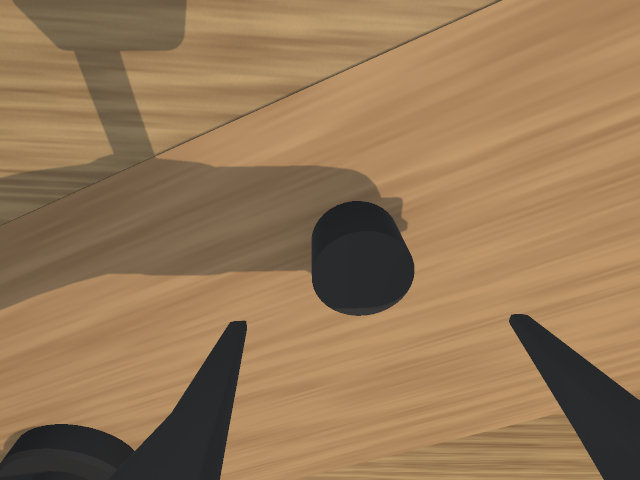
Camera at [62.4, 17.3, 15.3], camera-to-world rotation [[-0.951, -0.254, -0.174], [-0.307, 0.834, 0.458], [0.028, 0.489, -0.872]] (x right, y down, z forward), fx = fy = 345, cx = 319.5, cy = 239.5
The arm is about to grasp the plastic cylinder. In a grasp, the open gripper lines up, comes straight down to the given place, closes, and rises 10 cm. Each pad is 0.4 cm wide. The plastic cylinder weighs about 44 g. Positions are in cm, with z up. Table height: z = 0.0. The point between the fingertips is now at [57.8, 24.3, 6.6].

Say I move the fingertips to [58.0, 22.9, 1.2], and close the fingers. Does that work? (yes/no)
no
